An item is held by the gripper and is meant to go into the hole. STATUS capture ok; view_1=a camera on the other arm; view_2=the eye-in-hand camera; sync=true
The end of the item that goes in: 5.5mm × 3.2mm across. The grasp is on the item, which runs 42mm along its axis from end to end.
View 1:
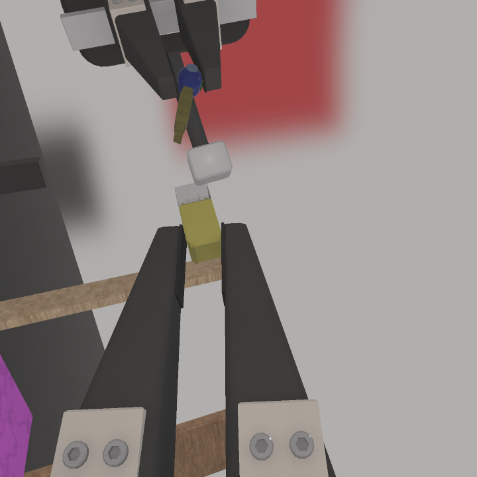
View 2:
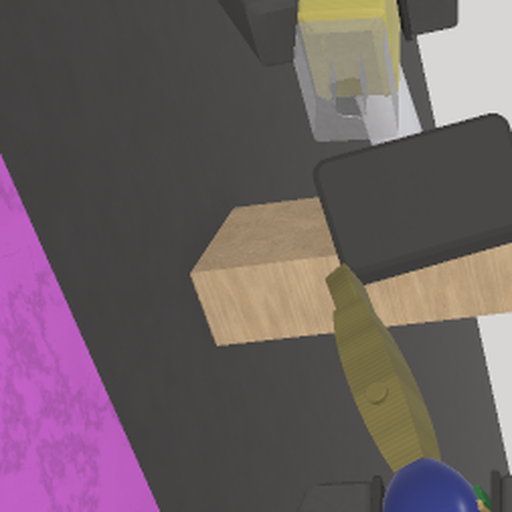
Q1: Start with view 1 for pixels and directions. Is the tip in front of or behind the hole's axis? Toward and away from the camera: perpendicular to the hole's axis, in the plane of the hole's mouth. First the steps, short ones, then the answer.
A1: Tip at (177, 138), hole at (192, 196)
Gap along the axis ≈ 27.5 mm
Pushed straight in, it lands at (191, 190)
Its miss has a component of 6.0 px toward the viewer
Scale that way ≈ 1.91 px/mm
Offset = 6.0 / 1.91 = 3.1 mm
Answer: In front
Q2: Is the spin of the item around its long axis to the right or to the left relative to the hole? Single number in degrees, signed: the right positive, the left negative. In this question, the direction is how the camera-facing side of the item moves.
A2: 18
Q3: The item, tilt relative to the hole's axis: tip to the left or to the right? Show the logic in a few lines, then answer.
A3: Tip at (177, 138)
30 mm back along its center line: (187, 89)
If it were straight, that would be at (165, 93)
The difference has a component of 21.9 px to the right
At about 2.34 px/mm, that's 21.9 / 2.34 = 9.4 mm
Its rear end leans asin(9.4 / 30) = 18° that way, so its tip points to the left
Answer: Left
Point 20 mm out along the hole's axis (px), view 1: (182, 157)
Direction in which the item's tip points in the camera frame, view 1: [-0.05, 0.83, -0.55]
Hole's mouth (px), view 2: (347, 98)
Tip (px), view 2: (343, 281)
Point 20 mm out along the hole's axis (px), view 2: (341, 214)
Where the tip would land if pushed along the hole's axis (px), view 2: (351, 118)
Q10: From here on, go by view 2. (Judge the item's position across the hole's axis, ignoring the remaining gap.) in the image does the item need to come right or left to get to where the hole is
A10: left
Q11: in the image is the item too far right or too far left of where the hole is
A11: too far right
